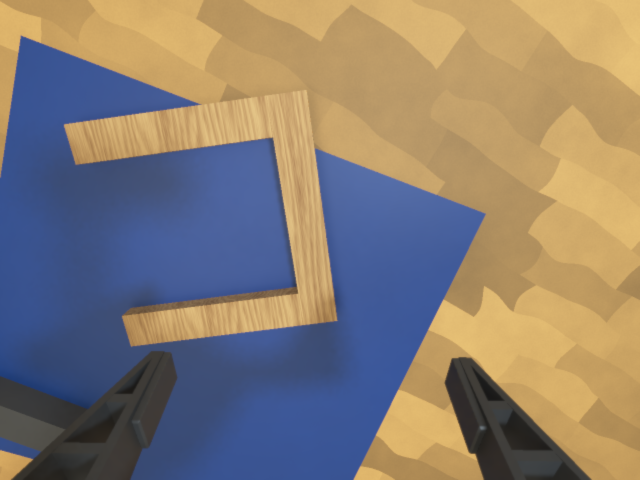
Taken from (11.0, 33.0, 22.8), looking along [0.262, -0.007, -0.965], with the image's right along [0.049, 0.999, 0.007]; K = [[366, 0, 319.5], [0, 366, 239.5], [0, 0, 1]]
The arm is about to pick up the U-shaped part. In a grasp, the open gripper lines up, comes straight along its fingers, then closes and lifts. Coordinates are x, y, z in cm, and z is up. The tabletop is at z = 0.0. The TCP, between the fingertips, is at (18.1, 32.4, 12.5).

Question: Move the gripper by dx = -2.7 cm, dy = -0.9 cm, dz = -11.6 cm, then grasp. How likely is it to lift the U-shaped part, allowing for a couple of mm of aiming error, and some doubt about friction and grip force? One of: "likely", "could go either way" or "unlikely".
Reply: could go either way
